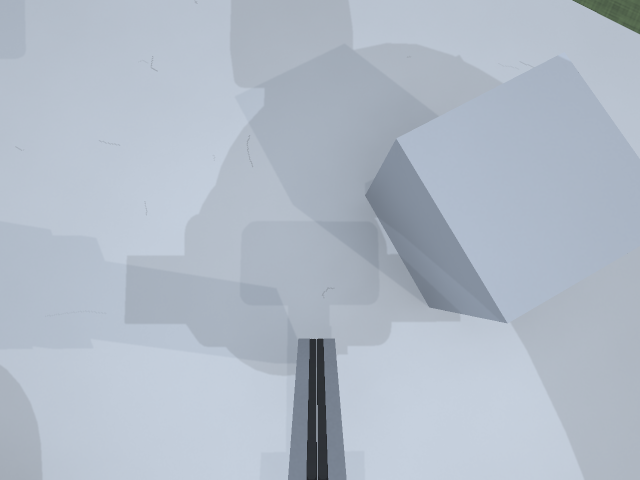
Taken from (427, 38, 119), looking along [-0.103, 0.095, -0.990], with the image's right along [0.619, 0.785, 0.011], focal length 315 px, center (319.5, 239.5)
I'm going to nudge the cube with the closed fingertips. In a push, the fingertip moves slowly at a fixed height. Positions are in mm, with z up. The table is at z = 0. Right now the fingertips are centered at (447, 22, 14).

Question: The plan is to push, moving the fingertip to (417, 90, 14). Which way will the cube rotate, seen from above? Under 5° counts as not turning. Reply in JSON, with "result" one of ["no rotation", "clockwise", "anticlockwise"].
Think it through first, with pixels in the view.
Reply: The push goes from (316, 364) to (417, 168).
In the view, it goes mostly up.
The center of mass is at (483, 204). Projected to the push's height, it's at (467, 212).
The push's line passes left of the center of mass.
Pushing up, left of the center of mass, turns it clockwise.
Answer: {"result": "clockwise"}
